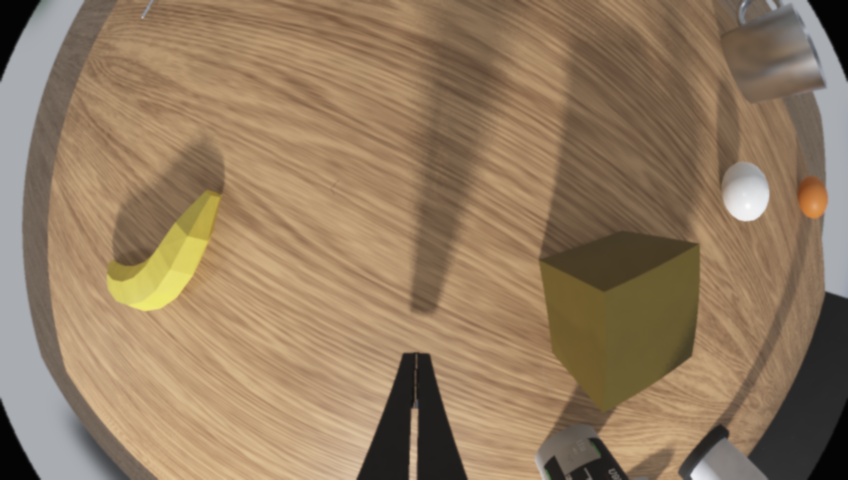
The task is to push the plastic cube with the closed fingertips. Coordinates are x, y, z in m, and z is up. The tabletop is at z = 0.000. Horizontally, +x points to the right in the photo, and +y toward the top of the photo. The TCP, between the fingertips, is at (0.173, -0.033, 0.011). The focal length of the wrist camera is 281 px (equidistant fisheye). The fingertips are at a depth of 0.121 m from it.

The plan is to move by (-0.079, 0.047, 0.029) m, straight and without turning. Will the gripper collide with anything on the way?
No.
